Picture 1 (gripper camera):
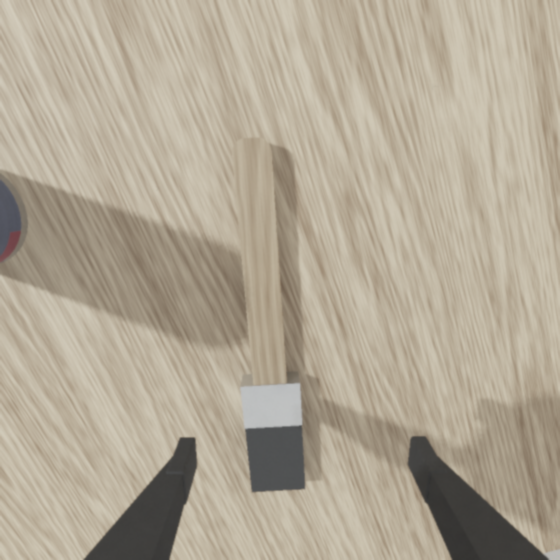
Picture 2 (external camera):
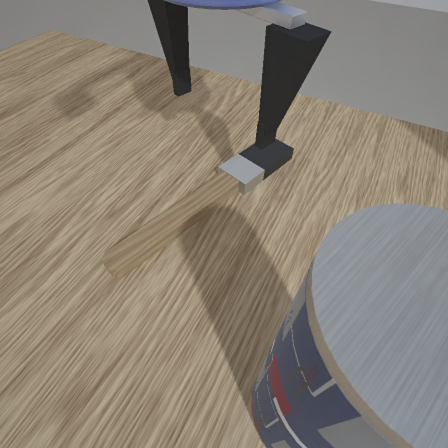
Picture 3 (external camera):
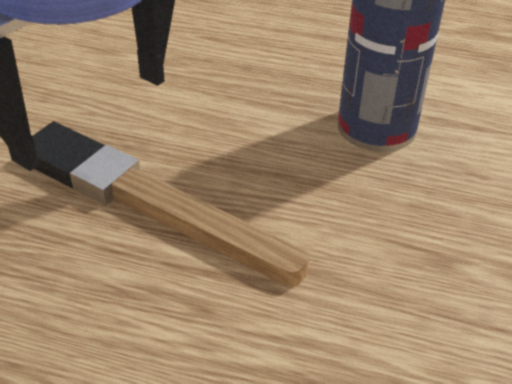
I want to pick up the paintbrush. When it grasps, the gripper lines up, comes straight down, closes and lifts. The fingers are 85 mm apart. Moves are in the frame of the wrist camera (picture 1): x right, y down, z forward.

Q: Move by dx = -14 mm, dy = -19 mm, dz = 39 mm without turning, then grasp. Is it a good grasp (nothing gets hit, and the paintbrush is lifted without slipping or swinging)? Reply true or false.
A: false

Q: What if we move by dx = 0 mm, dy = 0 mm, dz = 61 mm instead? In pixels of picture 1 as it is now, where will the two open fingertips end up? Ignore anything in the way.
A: [221, 400] and [370, 399]

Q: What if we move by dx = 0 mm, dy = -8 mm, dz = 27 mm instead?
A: [210, 406] and [387, 406]
